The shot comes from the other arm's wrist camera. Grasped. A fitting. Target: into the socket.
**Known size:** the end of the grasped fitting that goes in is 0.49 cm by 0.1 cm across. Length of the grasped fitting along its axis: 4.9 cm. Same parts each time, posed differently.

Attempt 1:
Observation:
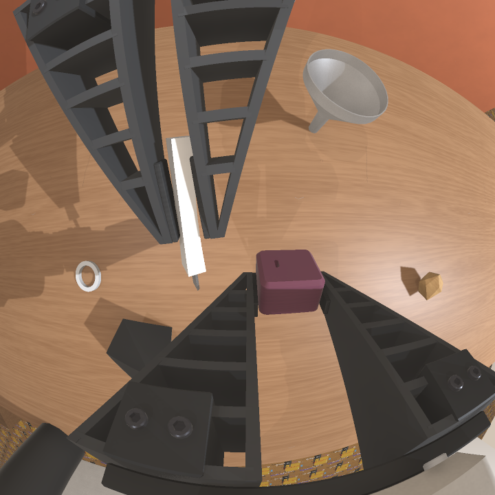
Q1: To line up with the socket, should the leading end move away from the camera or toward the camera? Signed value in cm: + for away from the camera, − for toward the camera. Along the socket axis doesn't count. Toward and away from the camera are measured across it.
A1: 1.50

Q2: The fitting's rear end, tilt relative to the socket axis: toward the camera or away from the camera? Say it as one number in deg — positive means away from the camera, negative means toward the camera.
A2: -0.3

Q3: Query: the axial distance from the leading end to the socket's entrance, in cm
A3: 0.13 cm

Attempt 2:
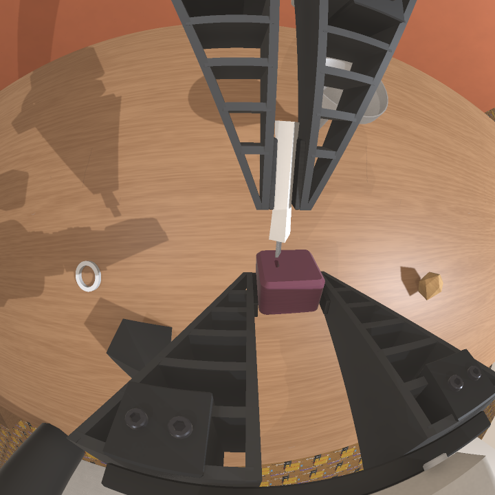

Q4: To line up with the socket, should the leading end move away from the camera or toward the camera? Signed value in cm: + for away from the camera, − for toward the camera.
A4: 0.17

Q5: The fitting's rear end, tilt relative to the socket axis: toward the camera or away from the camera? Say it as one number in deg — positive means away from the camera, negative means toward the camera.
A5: -0.3

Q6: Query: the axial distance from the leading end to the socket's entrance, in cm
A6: 0.53 cm

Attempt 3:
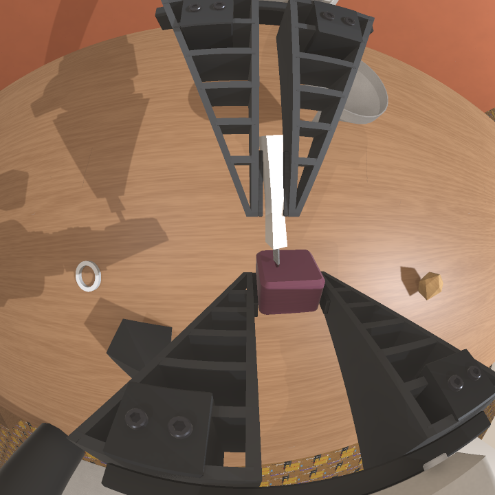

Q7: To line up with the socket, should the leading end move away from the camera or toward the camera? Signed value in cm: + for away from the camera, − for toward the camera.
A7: -0.02

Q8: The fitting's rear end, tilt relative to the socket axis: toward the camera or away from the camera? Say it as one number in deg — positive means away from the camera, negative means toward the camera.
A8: 4.4

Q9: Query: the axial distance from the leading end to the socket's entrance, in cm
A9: 0.04 cm

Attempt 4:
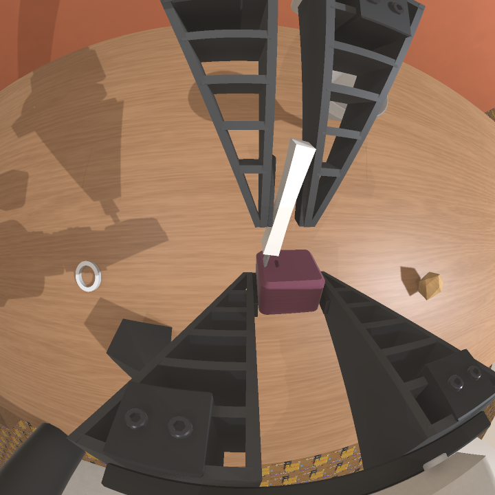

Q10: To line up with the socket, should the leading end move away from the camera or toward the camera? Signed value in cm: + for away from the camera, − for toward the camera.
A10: 0.13

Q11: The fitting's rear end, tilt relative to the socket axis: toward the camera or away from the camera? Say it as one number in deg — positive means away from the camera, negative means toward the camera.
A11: -8.0

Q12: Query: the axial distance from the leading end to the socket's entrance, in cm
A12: 0.05 cm

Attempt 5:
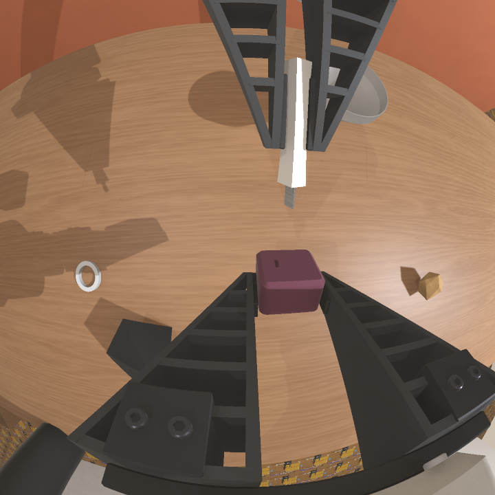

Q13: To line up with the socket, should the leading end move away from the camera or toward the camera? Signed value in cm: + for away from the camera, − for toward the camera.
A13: 0.20

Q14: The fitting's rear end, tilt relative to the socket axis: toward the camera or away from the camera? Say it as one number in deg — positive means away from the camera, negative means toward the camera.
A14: 0.2

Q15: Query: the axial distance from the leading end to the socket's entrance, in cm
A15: 2.55 cm

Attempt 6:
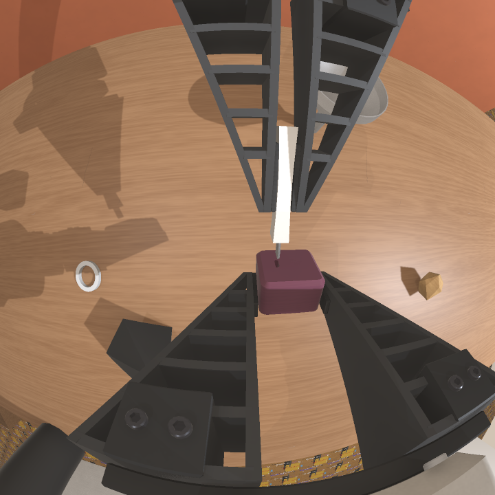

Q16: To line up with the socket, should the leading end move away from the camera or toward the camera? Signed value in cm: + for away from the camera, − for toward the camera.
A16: 0.00

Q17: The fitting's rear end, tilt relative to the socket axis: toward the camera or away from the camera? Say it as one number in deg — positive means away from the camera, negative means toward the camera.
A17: 0.0

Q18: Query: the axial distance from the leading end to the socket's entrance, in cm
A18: 0.37 cm
